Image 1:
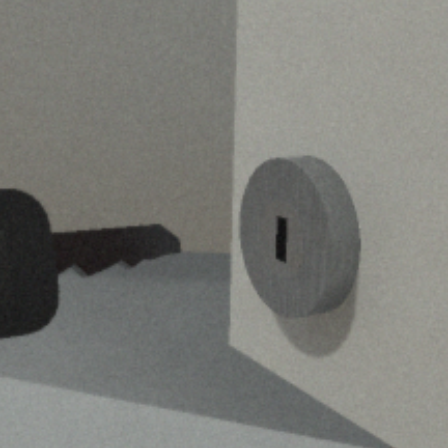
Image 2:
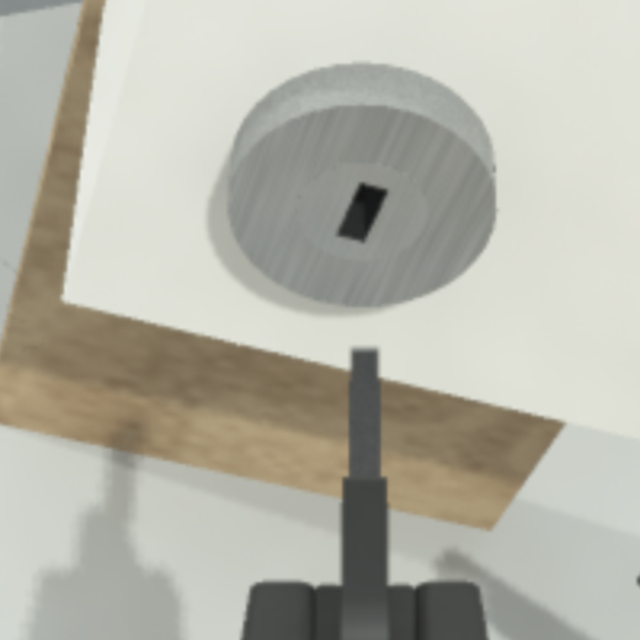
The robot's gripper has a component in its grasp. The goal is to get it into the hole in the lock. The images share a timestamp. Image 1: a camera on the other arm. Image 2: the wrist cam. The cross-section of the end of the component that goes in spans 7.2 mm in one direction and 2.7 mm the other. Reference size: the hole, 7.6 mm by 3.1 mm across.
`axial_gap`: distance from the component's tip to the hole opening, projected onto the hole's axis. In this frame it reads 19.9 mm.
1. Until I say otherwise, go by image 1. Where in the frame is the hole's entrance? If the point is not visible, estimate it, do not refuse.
(281, 239)
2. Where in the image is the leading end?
(176, 246)
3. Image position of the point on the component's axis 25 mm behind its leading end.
(16, 262)
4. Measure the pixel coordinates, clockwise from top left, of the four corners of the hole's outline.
(277, 215), (288, 219), (286, 263), (275, 258)
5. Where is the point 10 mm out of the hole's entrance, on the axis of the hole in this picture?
(230, 245)
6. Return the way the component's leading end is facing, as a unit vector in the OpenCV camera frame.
[0.82, -0.13, 0.56]
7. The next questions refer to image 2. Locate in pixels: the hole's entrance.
(362, 212)
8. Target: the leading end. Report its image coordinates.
(364, 354)
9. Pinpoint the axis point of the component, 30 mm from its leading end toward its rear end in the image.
(364, 617)
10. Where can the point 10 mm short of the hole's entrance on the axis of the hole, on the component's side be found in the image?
(361, 285)
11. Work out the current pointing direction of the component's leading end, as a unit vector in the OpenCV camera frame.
[0.00, -0.83, 0.56]
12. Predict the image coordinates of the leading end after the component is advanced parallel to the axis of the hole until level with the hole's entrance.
(366, 205)
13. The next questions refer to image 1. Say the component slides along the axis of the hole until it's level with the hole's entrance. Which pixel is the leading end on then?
(282, 232)
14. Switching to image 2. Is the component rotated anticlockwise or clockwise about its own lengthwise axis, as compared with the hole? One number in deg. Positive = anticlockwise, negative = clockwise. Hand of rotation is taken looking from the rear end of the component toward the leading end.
19
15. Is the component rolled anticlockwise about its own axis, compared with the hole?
yes
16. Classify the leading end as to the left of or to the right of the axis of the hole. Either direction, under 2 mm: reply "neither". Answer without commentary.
neither
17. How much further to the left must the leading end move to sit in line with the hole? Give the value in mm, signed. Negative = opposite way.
0.4
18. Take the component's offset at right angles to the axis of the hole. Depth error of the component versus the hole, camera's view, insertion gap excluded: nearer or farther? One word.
nearer
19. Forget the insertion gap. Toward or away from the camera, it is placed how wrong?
Too much toward the camera
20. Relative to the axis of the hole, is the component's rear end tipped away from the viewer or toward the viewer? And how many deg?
toward, 1 degree
